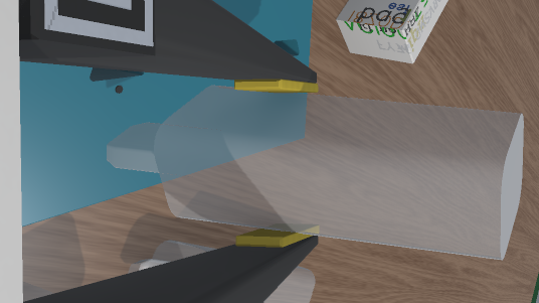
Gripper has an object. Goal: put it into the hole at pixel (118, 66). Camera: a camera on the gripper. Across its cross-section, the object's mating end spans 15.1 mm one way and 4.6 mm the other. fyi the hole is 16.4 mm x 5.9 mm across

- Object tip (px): x=121, y=141
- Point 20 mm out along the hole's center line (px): x=181, y=80

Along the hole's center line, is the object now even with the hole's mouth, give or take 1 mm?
No
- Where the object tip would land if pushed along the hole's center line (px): x=67, y=127
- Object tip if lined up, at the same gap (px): x=171, y=77

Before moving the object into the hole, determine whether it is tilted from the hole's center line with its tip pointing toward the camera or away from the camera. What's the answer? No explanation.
Toward

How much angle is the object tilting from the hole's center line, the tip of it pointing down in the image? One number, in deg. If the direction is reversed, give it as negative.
7

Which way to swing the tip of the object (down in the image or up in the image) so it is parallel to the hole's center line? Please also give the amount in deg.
Up, 7°

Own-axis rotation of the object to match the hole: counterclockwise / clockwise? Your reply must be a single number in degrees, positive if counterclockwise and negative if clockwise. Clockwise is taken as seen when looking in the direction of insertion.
-17

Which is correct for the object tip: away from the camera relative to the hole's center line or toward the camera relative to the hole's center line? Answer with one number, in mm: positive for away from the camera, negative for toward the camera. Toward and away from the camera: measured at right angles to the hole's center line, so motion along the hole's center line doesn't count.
-9.5
